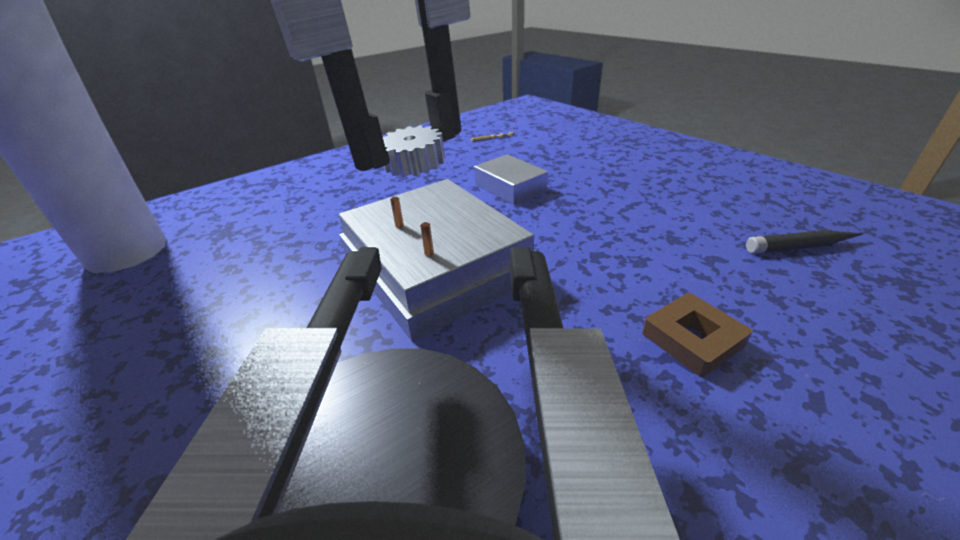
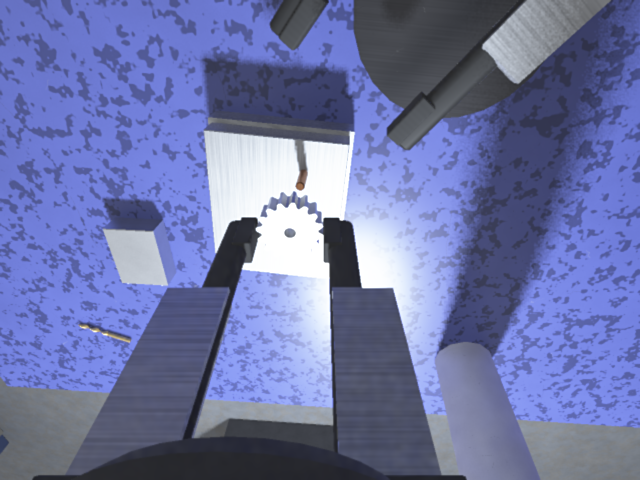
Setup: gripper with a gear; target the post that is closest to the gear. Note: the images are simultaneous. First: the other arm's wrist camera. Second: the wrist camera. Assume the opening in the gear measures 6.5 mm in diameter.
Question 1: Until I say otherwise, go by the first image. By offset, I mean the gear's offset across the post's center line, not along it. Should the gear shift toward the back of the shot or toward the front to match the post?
Toward the front
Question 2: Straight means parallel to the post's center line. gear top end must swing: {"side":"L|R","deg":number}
{"side":"R","deg":3}
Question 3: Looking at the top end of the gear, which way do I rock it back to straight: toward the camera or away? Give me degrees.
Away from the camera, 2°
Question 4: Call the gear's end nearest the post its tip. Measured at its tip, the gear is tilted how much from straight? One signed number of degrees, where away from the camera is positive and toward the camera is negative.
+2°
